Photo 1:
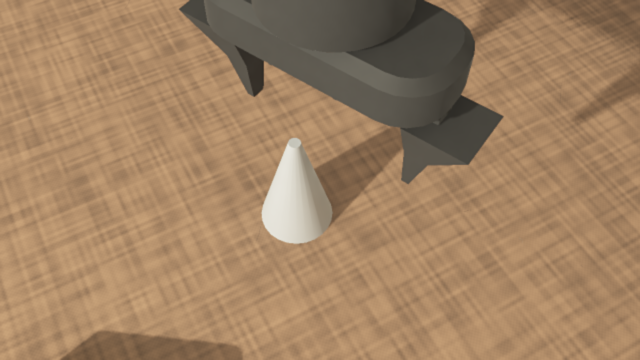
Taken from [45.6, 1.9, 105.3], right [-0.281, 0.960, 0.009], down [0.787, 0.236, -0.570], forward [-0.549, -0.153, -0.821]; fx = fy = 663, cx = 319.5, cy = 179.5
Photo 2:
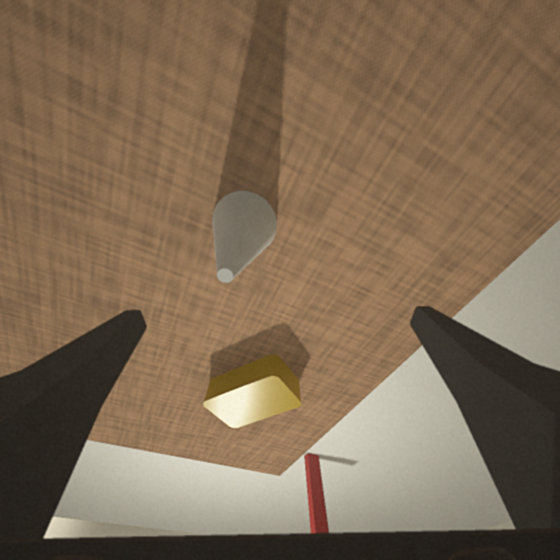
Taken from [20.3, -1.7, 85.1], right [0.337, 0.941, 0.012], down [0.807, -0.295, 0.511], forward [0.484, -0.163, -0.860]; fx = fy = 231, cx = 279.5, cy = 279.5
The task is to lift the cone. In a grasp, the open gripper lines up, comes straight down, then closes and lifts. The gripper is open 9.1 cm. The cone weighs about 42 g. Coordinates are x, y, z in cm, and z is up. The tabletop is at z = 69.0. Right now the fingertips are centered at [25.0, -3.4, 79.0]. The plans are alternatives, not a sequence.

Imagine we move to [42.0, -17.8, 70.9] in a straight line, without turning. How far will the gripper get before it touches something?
About 21.9 cm

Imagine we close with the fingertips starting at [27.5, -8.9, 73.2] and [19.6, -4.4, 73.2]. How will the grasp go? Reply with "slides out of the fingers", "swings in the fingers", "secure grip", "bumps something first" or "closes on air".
slides out of the fingers

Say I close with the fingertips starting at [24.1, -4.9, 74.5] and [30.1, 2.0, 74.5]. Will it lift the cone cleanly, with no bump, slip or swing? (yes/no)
no

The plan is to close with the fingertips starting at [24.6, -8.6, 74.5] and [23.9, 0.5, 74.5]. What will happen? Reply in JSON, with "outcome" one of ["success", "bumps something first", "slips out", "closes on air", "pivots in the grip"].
{"outcome": "success"}

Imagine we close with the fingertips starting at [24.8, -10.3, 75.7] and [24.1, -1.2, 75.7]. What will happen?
It's held firmly, and lifts cleanly.

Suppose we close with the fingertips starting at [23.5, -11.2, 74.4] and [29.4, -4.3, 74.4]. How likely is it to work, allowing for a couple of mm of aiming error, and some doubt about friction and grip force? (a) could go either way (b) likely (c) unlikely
c

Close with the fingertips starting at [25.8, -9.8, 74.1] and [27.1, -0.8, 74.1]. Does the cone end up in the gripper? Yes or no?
No

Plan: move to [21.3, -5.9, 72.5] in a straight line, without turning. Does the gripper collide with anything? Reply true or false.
false

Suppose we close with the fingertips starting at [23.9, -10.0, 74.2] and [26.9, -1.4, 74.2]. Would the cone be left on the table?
Yes.
